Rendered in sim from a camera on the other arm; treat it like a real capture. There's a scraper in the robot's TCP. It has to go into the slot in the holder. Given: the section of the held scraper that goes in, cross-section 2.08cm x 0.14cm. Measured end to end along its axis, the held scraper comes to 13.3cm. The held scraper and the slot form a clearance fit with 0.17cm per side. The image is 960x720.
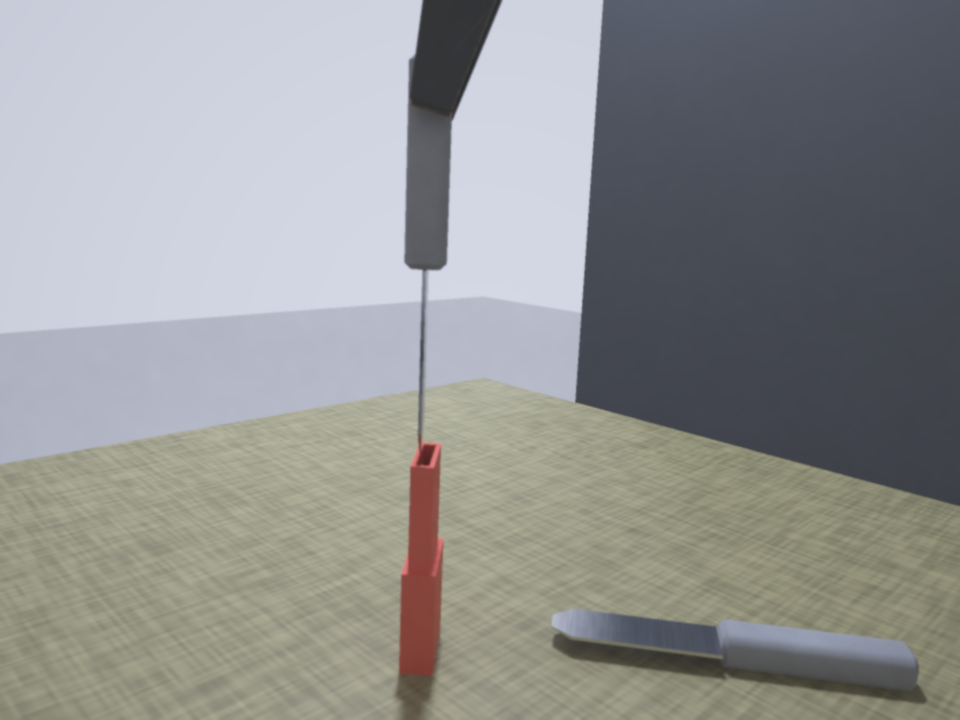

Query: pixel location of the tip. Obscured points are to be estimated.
(420, 447)
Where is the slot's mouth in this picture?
(426, 454)
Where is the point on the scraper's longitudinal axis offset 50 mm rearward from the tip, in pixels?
(424, 309)
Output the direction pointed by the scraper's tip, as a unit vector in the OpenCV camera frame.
[-0.04, 0.98, 0.19]
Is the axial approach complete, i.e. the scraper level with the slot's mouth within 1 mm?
no
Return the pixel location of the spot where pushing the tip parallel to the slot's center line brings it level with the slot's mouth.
(420, 455)
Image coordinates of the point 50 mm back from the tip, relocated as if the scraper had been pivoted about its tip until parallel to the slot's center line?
(424, 309)
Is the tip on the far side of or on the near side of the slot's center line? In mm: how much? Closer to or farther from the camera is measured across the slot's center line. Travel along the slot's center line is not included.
near side, 1 mm
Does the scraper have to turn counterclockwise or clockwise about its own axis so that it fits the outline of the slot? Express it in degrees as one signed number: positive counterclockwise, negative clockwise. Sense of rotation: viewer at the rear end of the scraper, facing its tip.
-4
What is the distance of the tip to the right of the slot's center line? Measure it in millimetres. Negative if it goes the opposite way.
-2
